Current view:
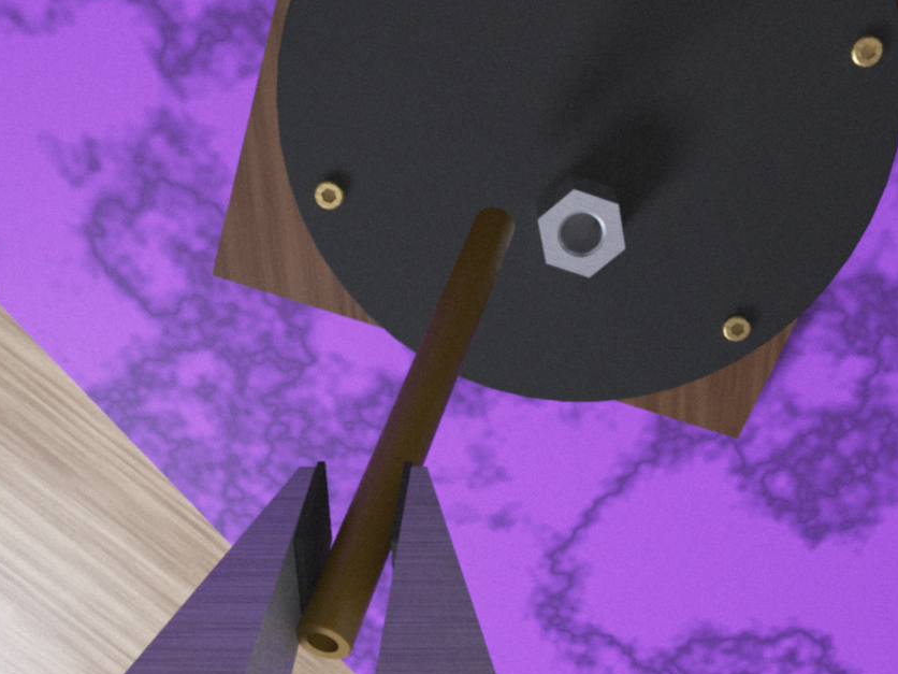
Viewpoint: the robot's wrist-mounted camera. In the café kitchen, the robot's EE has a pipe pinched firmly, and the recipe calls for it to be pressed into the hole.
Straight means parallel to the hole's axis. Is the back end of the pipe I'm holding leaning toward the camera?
No.
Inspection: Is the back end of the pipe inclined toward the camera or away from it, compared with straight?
The back end is inclined 17° away from the camera.
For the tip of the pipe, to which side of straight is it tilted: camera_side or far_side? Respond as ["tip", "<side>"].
["tip", "camera_side"]
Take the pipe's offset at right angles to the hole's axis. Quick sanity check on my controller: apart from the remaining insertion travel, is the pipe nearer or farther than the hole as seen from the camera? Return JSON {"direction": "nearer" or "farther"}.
{"direction": "nearer"}
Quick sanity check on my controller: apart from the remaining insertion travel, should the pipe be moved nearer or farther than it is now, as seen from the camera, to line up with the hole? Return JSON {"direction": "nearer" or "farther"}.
{"direction": "farther"}
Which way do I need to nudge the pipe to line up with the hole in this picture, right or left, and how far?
Right, 16.8 mm
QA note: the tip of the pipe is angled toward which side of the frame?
Right
